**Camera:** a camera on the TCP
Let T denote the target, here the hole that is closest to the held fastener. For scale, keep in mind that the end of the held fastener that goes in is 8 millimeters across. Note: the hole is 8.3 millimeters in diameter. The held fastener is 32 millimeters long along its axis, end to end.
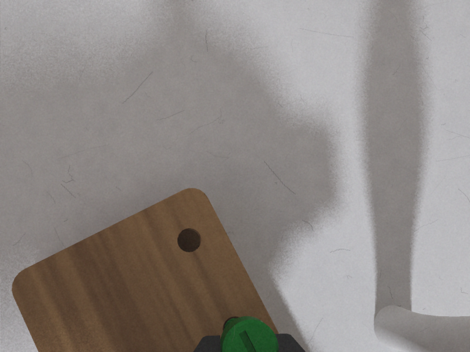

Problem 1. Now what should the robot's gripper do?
It's lined up and straight, so guide it straight in.
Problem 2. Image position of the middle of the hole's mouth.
[234, 329]
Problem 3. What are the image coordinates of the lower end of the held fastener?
[235, 329]
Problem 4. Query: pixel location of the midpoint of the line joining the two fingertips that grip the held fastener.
[246, 338]
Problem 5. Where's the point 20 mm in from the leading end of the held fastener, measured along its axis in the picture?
[244, 341]
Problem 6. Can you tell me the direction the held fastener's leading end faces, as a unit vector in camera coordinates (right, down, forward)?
[-0.13, 0.19, 0.97]
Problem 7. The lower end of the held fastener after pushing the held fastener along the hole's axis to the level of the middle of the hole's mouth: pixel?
[234, 329]
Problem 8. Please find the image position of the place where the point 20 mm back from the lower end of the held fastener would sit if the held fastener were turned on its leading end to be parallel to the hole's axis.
[244, 341]
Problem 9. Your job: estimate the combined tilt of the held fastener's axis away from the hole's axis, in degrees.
0
